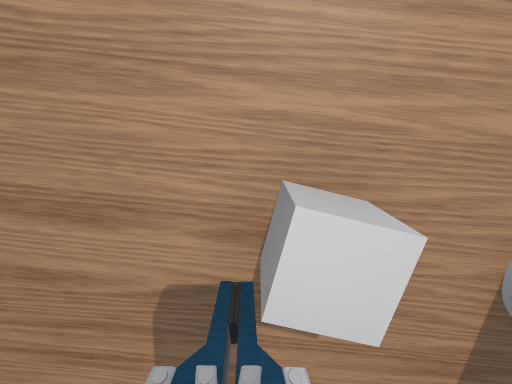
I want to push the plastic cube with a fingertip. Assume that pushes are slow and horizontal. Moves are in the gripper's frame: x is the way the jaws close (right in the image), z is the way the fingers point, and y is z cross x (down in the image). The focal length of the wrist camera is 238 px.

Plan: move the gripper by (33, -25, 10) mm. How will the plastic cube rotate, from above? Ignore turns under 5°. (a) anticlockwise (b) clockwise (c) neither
b

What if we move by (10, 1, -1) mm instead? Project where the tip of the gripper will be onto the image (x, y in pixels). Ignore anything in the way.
(257, 297)

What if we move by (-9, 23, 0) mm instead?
(223, 318)
